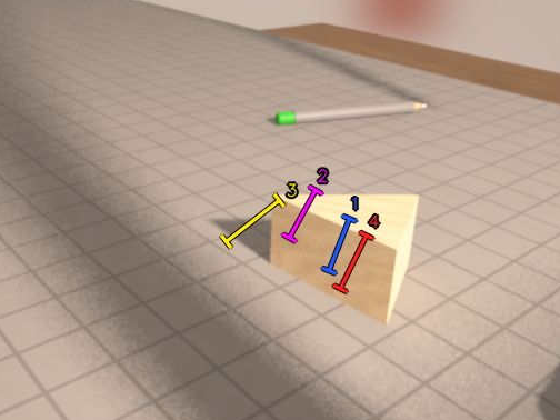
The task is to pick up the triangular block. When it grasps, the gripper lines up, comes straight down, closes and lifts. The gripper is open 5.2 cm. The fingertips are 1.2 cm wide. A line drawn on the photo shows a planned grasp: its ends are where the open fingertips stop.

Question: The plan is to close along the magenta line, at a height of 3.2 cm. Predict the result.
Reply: It's held firmly, and lifts cleanly.
